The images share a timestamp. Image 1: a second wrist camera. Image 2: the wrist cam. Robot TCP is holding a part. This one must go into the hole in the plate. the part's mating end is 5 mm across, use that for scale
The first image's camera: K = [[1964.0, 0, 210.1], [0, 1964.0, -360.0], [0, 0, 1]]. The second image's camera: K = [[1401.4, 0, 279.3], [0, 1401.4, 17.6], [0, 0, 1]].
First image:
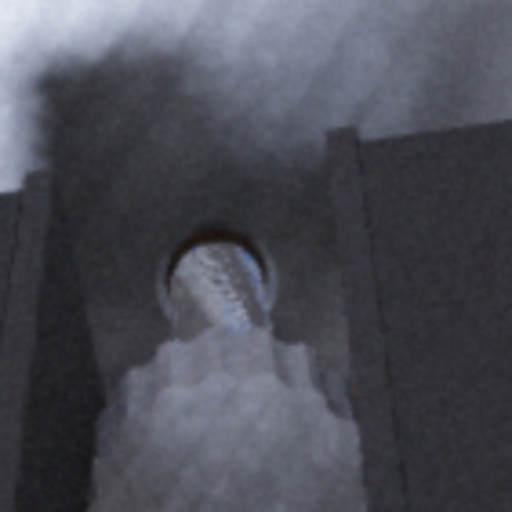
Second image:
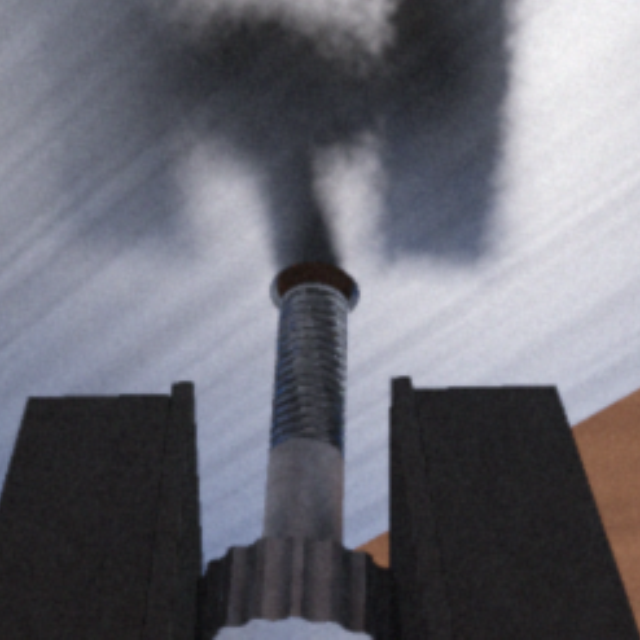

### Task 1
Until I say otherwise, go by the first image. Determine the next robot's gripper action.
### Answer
It's lined up and straight, so slide it straight in.
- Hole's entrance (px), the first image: (217, 282)
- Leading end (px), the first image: (217, 286)
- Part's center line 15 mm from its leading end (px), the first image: (227, 401)
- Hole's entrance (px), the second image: (314, 293)
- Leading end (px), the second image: (313, 305)
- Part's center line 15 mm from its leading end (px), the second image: (304, 490)
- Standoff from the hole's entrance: 0.0010 m
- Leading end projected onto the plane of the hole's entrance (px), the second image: (314, 294)
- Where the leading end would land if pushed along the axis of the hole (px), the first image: (216, 280)
